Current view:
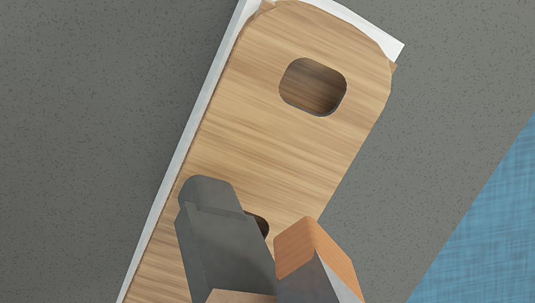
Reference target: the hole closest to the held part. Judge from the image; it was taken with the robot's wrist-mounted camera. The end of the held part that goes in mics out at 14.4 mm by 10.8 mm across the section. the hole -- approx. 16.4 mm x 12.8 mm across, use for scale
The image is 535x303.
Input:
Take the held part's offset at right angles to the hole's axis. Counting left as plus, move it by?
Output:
-10.3 mm
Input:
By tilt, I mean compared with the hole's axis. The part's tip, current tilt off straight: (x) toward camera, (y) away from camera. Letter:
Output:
x
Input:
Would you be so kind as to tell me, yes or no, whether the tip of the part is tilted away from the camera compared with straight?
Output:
No
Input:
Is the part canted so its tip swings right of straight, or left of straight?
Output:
Left
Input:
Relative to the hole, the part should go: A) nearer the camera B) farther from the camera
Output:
B
